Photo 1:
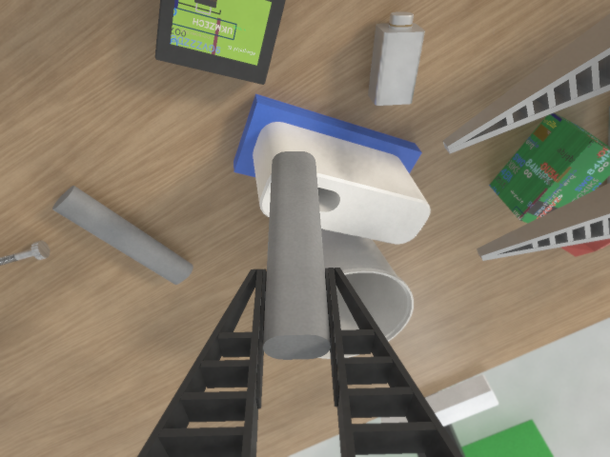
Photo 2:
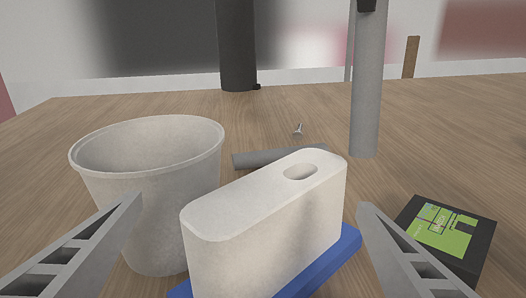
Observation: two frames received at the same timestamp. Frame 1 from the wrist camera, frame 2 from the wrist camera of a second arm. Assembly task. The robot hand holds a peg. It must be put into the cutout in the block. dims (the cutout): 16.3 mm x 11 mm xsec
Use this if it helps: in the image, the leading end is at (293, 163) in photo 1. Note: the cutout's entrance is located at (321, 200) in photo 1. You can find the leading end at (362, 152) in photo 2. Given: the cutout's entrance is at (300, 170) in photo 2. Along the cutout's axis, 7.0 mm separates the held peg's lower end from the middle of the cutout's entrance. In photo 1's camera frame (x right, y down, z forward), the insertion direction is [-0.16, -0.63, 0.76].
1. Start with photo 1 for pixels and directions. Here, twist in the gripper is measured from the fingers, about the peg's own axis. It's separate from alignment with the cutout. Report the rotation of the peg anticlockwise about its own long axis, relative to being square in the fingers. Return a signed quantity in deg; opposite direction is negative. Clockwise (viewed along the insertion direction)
0
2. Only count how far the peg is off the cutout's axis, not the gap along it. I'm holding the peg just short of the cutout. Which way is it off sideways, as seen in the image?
Left.
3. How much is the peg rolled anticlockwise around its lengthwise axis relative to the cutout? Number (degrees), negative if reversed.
+22
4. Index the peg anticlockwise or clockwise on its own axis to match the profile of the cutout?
Clockwise
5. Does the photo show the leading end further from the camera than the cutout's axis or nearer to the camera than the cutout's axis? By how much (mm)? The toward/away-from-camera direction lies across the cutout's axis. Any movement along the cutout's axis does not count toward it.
Nearer, 25 mm
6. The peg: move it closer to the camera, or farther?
Farther
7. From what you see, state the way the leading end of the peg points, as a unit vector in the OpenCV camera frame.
[-0.03, -0.68, 0.73]
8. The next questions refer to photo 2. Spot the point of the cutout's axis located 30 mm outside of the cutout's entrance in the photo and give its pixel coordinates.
(302, 100)
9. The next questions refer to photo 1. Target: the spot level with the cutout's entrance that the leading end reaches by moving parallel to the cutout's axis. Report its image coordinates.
(291, 154)
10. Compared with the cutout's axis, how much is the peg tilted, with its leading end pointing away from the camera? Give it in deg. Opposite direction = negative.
-2
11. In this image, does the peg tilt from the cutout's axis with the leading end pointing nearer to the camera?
Yes
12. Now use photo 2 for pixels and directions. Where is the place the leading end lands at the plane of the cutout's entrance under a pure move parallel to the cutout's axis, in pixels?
(360, 167)
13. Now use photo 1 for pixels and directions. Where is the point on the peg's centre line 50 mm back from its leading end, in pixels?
(295, 267)
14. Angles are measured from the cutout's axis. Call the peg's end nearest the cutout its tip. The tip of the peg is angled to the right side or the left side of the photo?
It is angled to the right side.
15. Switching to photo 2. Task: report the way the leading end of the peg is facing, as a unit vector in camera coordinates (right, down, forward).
[0.03, 0.96, 0.28]
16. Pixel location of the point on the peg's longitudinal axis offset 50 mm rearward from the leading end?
(371, 20)
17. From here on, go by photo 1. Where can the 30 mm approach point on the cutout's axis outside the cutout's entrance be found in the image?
(337, 248)
